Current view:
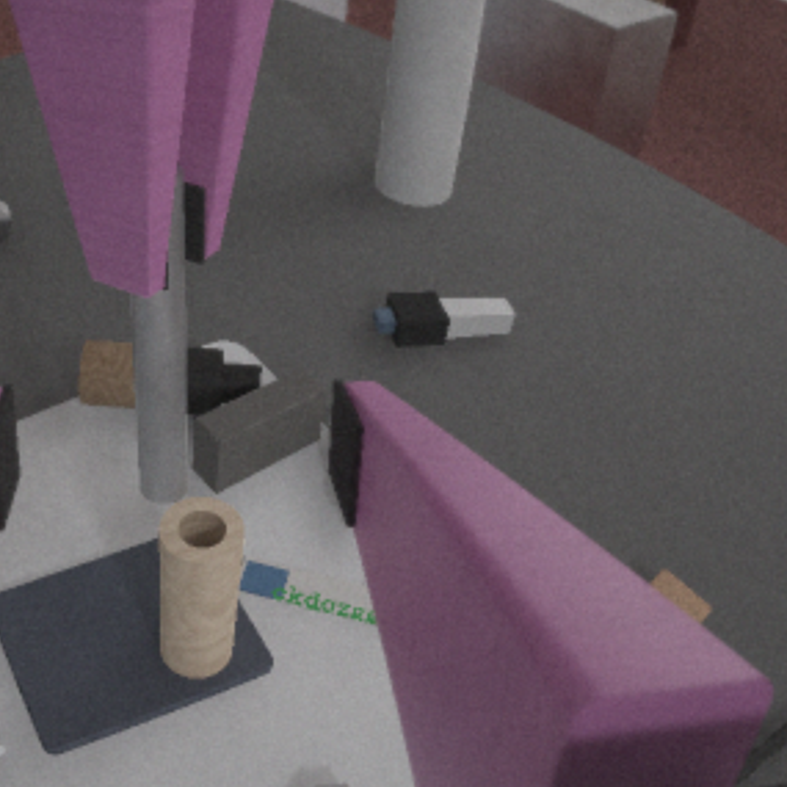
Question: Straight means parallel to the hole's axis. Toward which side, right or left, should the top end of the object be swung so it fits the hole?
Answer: right

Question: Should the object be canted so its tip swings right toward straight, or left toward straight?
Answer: Left

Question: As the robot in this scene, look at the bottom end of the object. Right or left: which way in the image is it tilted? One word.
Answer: right

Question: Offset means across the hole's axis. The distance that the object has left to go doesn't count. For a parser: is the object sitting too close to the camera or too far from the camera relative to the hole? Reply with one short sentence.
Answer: It is too far from the camera.

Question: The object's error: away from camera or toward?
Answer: Away from the camera.

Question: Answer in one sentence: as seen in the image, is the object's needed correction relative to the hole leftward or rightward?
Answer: Its needed correction is rightward.

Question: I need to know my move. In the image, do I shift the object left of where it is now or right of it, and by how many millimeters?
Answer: Right of it, 10.5 mm

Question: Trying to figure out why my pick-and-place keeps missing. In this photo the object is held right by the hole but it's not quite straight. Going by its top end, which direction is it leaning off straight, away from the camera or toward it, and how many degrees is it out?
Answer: Away from the camera, 6°

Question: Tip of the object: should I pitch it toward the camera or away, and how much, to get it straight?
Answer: Away, 6°
